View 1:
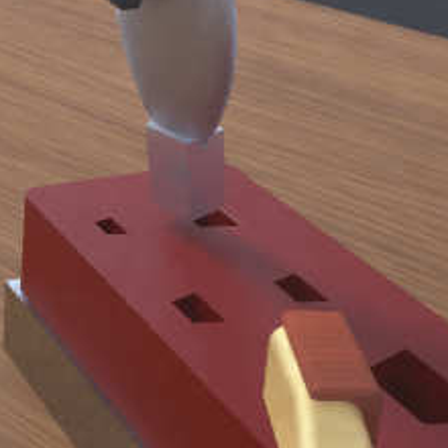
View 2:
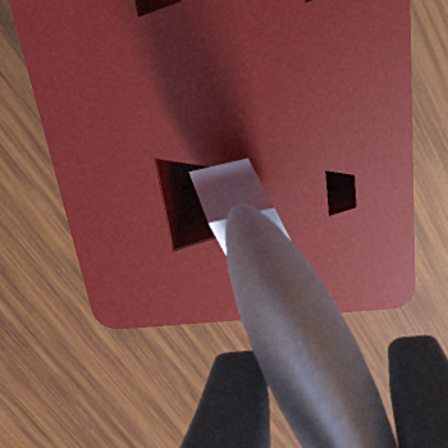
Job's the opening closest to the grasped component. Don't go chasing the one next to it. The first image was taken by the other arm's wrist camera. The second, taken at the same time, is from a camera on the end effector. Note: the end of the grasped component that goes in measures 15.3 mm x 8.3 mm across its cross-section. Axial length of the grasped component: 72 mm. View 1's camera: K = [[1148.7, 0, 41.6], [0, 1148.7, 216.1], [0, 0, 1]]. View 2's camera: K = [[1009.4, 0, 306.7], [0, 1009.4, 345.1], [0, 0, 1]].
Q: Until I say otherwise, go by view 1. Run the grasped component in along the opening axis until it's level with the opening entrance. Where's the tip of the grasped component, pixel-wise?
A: (182, 222)
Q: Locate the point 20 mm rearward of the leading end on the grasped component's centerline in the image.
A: (180, 125)
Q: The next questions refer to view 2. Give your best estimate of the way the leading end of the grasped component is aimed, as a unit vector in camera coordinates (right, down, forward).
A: [-0.24, -0.50, 0.83]
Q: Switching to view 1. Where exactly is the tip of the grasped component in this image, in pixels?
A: (184, 206)
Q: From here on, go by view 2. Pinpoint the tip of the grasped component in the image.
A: (235, 196)
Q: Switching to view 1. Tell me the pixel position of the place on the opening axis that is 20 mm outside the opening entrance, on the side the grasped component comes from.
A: (214, 124)
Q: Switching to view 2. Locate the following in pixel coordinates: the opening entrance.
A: (193, 204)
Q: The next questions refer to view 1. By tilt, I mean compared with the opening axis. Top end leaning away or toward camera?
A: toward
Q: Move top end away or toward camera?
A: away
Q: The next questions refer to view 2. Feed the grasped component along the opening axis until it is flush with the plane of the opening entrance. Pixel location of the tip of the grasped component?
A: (236, 183)
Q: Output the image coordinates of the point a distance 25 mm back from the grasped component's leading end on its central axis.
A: (270, 273)
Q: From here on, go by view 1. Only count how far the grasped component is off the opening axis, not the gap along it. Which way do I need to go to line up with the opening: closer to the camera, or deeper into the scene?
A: Deeper into the scene.
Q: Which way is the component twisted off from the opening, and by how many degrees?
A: Counterclockwise, 18°
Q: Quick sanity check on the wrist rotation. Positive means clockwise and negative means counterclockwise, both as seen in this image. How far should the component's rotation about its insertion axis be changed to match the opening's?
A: 18°
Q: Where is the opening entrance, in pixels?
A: (203, 212)
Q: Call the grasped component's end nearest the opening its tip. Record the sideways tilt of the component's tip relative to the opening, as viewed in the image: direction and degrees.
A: Right, 8°
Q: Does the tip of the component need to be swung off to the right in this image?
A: No.
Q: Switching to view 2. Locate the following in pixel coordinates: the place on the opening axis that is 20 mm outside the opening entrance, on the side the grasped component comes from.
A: (182, 280)
